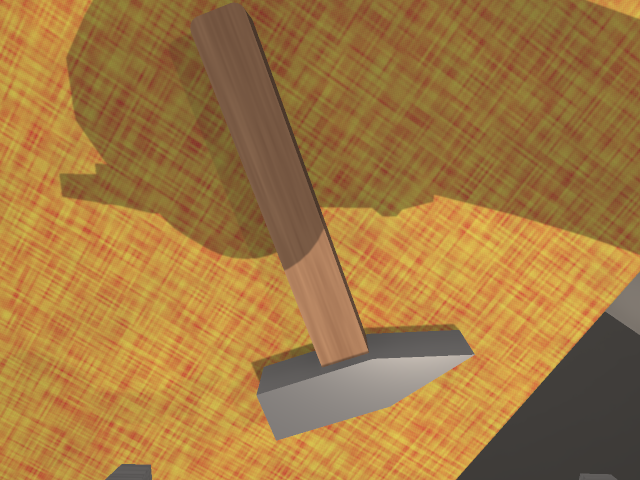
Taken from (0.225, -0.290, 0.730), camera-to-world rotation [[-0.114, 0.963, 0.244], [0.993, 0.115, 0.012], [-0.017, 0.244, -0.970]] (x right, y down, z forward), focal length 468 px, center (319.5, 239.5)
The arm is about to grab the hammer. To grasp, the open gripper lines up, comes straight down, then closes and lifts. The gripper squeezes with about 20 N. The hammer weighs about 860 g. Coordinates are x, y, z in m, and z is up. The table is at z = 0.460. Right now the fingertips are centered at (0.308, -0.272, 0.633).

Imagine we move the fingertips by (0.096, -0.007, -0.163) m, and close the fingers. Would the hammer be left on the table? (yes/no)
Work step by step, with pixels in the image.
Open fingertips: (230, 412) and (395, 415)
Their height above the table: 0.010 m
Way in: clear.
The fingers overlap it by 0.022 m from their tips.
They meet a corner or a slope.
That's too steep for friction to hold.
Answer: yes

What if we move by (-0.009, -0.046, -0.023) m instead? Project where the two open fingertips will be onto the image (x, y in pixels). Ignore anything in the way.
(23, 370) and (388, 376)

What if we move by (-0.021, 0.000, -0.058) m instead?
(212, 304) and (508, 309)
